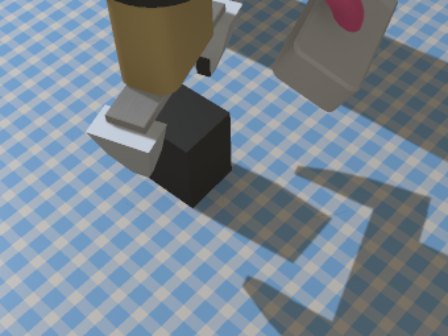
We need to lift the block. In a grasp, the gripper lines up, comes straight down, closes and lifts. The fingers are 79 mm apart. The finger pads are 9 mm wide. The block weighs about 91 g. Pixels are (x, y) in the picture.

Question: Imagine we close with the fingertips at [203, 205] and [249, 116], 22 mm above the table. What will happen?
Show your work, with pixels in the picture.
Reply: Way in: clear.
The fingers overlap it by 36 mm from their tips.
Width at the pads: 38 mm
Once gripped, the pads press on it about 5° from head-on.
Weight: about 91 g
Center of mass: [185, 145], 26 mm horizontally from the middle of where it's gripped
The pads can hold that.
Answer: It's held firmly, and lifts cleanly.
